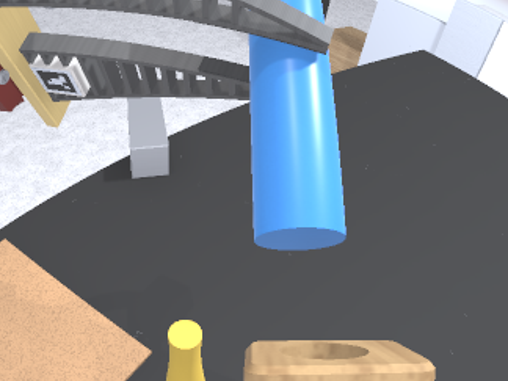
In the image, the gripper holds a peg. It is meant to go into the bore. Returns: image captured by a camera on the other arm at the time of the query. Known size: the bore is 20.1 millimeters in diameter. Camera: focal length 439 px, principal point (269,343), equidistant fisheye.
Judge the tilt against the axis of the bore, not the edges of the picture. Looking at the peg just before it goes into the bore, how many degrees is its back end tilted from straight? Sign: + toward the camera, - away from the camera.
-10°
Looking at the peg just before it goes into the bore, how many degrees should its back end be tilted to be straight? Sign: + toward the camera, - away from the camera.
+10°
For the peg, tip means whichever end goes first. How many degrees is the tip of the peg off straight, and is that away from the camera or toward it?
10°, toward the camera
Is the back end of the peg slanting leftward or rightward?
It slants leftward.
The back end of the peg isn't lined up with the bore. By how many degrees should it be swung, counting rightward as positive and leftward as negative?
+3°
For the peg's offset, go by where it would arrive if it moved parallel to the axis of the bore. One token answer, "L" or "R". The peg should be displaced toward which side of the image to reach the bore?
R
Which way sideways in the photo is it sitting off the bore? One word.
left
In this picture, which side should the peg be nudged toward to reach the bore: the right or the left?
It should be nudged toward the right.
